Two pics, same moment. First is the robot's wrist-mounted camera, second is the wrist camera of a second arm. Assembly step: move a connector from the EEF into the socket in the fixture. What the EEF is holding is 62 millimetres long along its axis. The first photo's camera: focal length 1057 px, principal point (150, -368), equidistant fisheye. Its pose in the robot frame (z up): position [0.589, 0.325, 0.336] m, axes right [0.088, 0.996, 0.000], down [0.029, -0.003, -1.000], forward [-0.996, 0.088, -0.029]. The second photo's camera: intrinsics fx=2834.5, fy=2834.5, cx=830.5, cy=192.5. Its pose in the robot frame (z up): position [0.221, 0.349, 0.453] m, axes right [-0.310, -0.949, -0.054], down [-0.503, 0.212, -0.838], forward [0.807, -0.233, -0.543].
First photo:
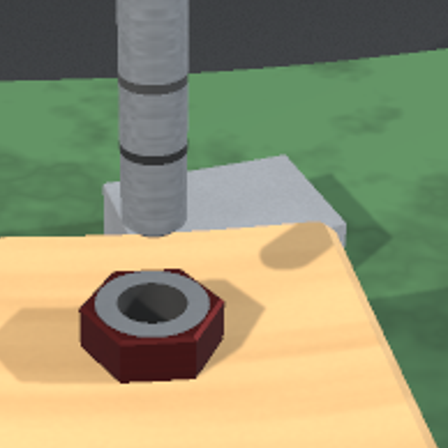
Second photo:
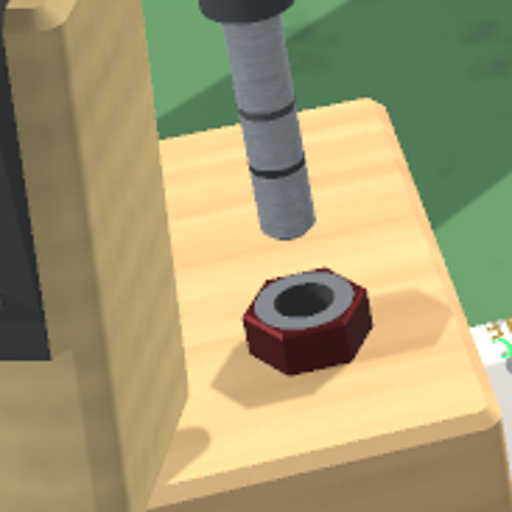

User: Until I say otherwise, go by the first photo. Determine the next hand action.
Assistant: It's lined up and straight, so push it straight in.
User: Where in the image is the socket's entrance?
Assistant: (152, 302)
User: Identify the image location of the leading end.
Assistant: (154, 225)
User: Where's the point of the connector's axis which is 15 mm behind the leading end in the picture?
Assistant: (153, 94)
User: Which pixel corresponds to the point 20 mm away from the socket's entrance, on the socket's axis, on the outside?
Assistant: (152, 140)
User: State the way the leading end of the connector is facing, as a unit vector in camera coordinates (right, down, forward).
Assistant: [0.01, 1.00, 0.03]
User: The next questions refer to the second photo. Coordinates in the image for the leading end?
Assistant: (289, 229)
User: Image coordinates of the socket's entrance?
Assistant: (304, 300)
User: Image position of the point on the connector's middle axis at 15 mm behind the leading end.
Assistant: (269, 118)
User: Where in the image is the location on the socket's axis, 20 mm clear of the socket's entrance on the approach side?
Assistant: (276, 155)
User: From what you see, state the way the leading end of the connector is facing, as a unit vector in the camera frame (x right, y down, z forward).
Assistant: [0.05, 0.84, 0.54]
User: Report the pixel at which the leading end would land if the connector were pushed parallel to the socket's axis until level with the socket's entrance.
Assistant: (302, 301)
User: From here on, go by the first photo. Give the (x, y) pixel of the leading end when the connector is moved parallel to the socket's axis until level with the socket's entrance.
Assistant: (154, 302)
